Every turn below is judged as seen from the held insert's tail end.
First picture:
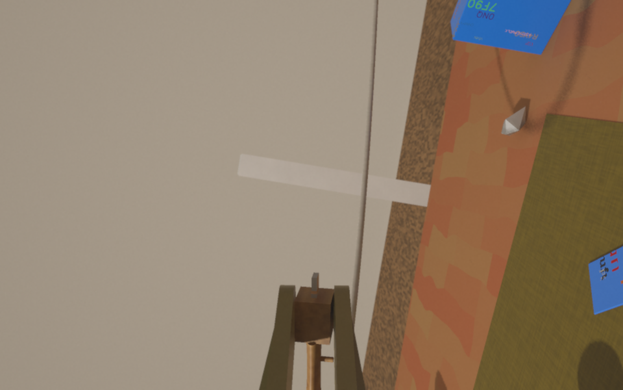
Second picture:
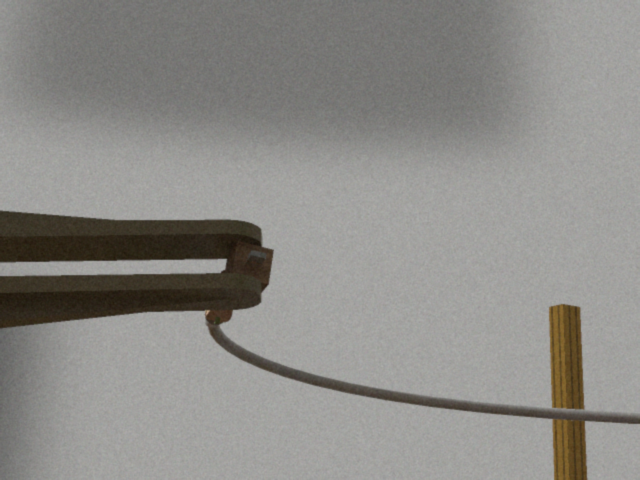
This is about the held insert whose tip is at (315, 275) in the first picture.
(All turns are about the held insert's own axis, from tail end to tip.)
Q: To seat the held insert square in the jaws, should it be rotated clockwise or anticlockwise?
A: clockwise
